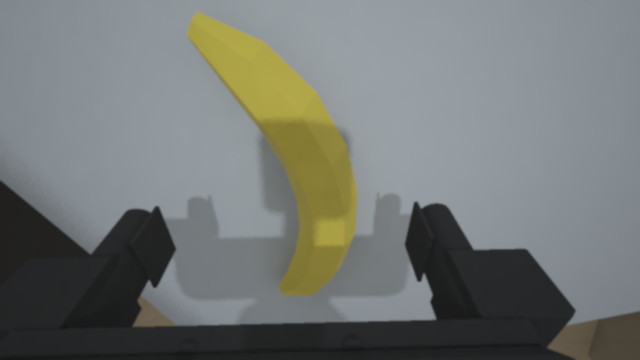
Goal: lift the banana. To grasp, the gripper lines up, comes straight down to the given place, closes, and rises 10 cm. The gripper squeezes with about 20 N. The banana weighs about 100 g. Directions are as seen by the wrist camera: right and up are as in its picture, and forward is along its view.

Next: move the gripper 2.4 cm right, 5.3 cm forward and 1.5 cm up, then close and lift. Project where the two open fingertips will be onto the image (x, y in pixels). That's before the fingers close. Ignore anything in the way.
(261, 185) and (422, 182)

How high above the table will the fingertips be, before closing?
1.0 cm

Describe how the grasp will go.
It's held firmly, and lifts cleanly.

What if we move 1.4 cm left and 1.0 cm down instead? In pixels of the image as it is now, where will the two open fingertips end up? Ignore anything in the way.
(130, 255) and (371, 250)

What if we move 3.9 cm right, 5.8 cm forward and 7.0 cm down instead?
(291, 335) and (446, 331)

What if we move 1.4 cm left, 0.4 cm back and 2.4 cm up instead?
(122, 161) and (371, 157)

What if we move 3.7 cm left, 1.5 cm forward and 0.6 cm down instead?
(98, 237) and (310, 233)

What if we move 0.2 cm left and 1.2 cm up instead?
(161, 195) and (402, 191)

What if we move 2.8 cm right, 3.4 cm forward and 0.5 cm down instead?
(264, 227) and (445, 223)

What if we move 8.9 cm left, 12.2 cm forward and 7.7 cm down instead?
(136, 301) and (249, 298)
